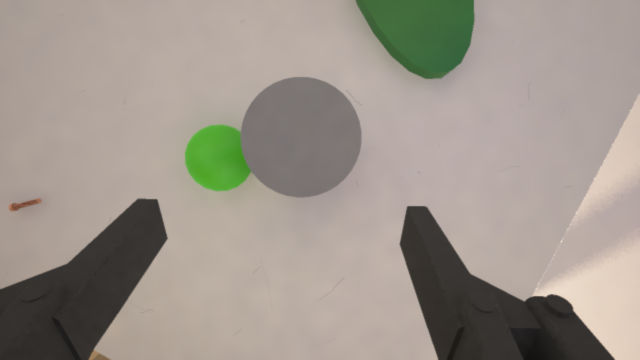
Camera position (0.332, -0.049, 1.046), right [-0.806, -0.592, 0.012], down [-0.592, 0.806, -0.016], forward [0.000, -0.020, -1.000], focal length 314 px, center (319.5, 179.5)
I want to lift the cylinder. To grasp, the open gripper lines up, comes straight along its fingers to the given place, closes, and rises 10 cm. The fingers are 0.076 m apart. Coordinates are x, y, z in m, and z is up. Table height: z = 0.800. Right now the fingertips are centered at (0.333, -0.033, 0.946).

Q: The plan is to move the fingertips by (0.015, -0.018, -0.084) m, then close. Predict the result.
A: It's held firmly, and lifts cleanly.
